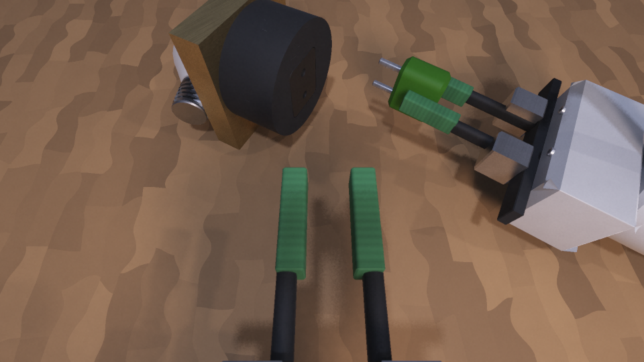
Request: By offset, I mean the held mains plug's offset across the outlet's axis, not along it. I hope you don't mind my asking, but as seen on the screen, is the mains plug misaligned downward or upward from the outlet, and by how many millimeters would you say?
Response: Upward, 23 mm
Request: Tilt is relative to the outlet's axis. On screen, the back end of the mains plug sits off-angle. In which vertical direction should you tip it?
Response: Up
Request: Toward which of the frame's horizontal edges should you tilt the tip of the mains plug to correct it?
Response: Toward the bottom edge
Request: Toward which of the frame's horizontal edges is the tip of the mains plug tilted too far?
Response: Toward the top edge
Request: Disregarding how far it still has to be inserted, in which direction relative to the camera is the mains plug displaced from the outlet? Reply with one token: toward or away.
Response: away
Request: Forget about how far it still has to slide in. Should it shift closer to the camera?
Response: Yes
